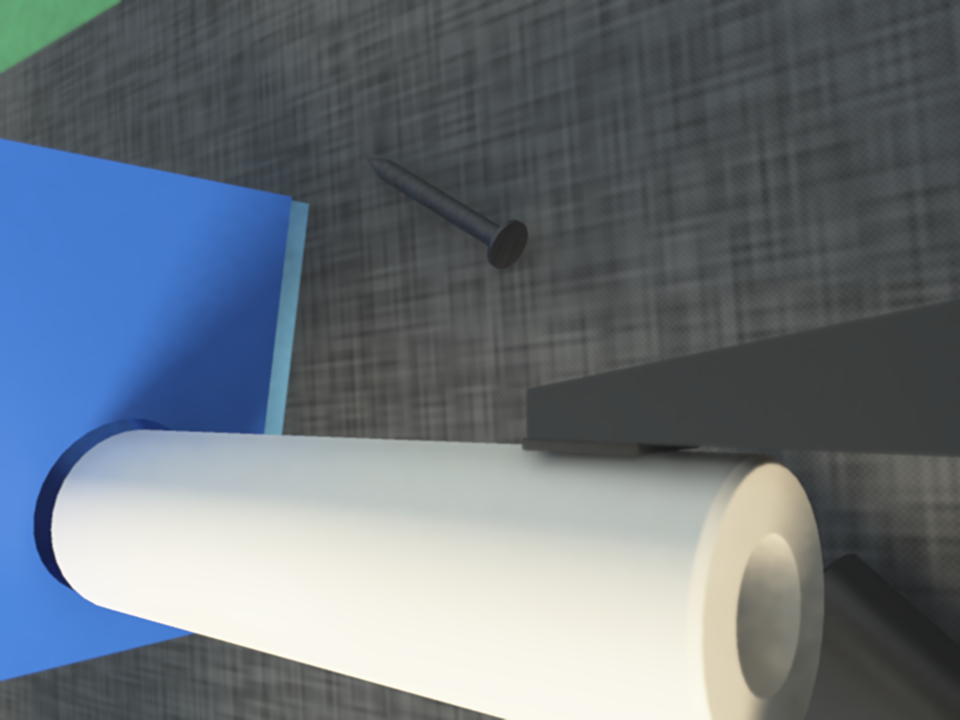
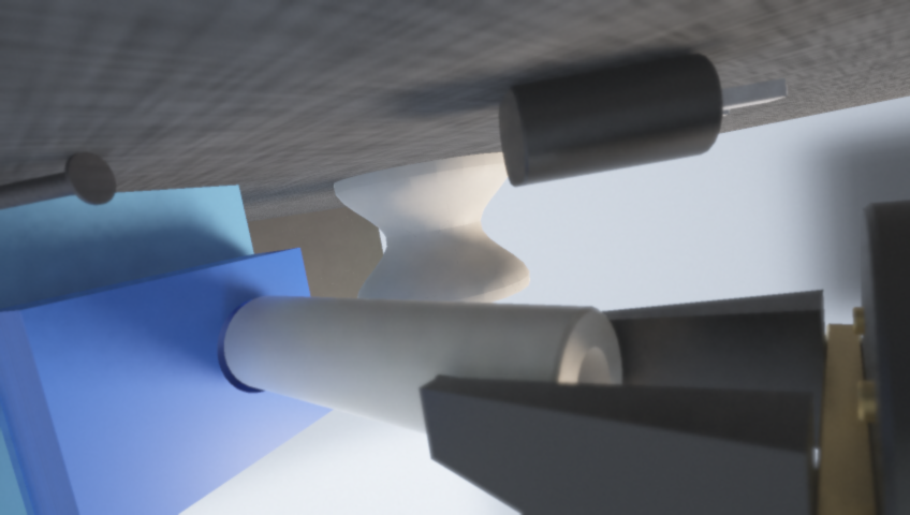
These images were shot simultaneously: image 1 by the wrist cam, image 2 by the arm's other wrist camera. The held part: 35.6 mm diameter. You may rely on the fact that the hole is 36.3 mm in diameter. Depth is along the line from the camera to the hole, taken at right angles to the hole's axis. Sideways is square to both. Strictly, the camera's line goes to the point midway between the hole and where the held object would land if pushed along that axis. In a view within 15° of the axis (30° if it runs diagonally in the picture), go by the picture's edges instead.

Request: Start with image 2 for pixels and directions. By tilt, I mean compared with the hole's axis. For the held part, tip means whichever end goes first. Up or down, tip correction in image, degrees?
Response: Down 5°

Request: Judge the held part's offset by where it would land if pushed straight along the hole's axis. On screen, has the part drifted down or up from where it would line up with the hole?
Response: Up

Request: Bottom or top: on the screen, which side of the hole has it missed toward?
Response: top

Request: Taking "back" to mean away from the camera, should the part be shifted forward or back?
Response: forward

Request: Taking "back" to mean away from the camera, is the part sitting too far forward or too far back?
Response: too far back

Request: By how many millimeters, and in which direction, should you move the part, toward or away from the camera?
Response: 1 mm toward the camera

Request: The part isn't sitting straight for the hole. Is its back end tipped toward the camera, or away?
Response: Toward

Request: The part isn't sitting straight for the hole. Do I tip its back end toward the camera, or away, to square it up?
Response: Away
